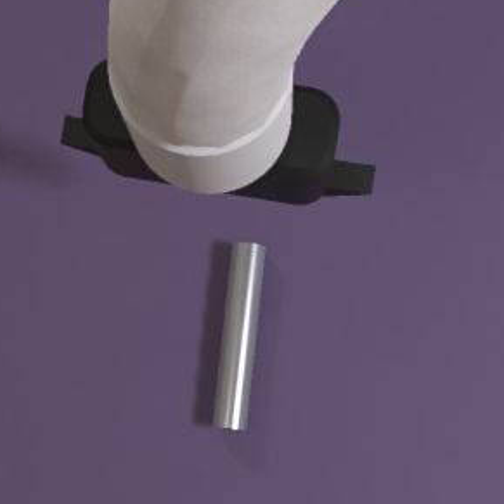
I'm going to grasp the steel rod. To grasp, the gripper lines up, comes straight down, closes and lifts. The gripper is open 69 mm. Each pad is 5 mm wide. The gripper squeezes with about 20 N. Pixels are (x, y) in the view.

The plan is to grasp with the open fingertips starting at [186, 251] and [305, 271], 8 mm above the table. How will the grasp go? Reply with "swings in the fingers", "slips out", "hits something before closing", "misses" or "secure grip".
secure grip
